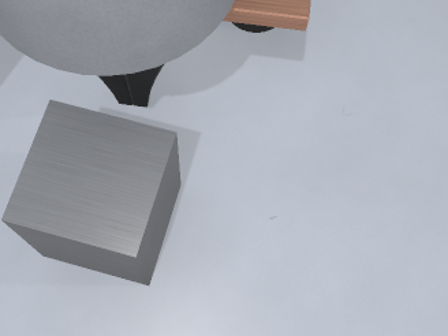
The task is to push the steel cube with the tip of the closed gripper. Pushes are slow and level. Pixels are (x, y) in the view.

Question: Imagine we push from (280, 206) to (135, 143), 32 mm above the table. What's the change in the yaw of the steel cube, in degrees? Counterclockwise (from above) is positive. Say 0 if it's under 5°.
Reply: 33
